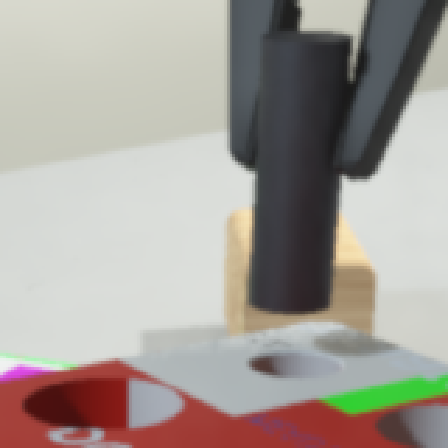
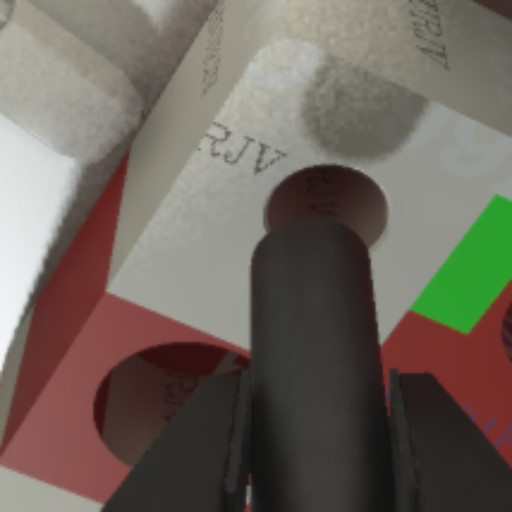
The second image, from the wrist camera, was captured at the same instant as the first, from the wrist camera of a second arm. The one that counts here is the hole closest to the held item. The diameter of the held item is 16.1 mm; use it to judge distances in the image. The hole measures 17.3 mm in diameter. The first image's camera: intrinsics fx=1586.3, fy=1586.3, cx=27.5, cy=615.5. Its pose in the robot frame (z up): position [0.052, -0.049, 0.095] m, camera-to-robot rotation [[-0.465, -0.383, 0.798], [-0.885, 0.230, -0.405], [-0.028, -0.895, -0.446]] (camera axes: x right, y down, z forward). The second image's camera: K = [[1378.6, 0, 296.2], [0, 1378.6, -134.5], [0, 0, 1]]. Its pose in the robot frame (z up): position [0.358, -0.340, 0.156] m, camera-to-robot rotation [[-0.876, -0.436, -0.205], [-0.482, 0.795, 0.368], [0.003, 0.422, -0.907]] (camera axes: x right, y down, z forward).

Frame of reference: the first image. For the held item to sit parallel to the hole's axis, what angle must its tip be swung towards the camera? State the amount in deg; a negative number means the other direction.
1

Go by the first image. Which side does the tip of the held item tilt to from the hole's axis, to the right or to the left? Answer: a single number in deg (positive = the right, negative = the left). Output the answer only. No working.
-1

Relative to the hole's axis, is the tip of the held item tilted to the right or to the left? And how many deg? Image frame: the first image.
Left, 1°

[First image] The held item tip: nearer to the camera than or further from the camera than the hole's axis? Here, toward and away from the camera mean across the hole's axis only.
Further

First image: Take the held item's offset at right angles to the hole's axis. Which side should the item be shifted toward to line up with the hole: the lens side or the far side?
the lens side

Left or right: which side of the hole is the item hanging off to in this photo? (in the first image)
left

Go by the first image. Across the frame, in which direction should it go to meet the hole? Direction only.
right

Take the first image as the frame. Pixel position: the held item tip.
(289, 302)

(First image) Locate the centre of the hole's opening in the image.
(296, 363)

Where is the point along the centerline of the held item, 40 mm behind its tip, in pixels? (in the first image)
(304, 85)

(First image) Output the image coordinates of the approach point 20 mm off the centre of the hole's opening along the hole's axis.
(301, 261)

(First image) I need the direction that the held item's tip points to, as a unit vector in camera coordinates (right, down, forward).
[0.01, 0.89, 0.46]

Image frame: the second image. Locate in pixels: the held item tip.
(310, 265)

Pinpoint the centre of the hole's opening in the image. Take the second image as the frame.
(327, 216)

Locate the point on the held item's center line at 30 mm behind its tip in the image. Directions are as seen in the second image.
(320, 446)

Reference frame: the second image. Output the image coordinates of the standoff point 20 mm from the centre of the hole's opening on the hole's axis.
(331, 317)

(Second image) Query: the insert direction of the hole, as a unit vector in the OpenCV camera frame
[0.00, -0.42, 0.91]

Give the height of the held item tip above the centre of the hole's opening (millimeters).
11.5 mm

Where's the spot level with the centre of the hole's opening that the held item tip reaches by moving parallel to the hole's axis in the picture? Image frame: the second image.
(309, 209)

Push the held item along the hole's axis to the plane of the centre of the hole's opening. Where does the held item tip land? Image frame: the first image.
(286, 360)
